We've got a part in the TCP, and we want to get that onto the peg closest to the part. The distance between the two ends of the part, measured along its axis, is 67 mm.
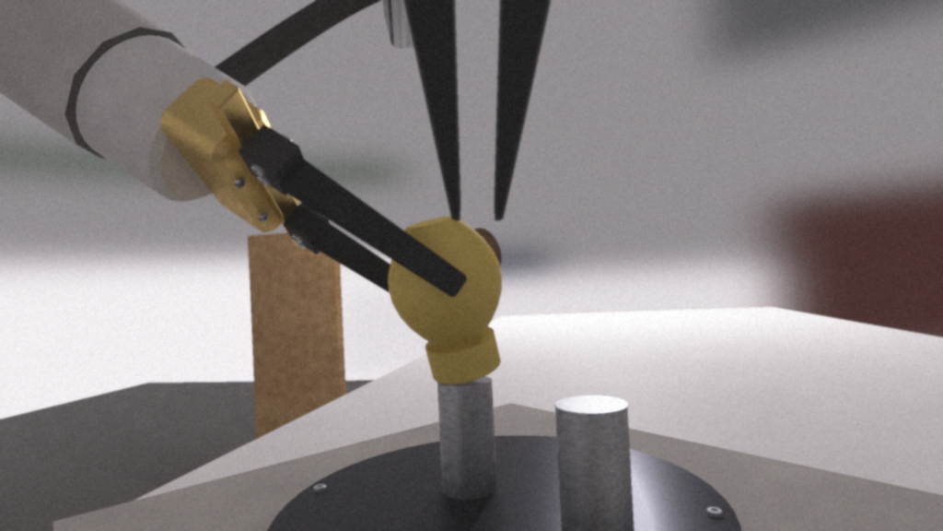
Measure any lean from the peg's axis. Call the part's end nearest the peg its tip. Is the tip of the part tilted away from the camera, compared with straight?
Yes

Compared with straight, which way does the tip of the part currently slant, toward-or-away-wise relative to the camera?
Away from the camera

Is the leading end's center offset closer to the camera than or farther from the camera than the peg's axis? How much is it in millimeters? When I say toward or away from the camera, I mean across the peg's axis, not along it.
Unclear from this view: probably between 1.0 mm closer and 9.0 mm farther. A closer look or another angle would help.

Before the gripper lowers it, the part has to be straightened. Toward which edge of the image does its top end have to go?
Right

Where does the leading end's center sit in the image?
[466, 368]

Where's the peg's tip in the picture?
[464, 380]

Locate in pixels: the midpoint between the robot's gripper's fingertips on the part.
[456, 304]

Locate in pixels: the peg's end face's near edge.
[464, 385]

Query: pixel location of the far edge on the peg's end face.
[464, 375]

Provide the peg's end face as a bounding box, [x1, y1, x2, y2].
[437, 375, 491, 386]

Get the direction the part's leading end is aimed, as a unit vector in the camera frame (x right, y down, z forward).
[0.22, 0.95, 0.21]

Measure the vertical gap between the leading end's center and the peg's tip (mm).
4.9 mm

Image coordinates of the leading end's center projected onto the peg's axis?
[464, 369]

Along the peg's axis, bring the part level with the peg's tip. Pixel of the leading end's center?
[467, 379]

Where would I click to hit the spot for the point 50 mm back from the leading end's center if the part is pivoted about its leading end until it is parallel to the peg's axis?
[461, 256]
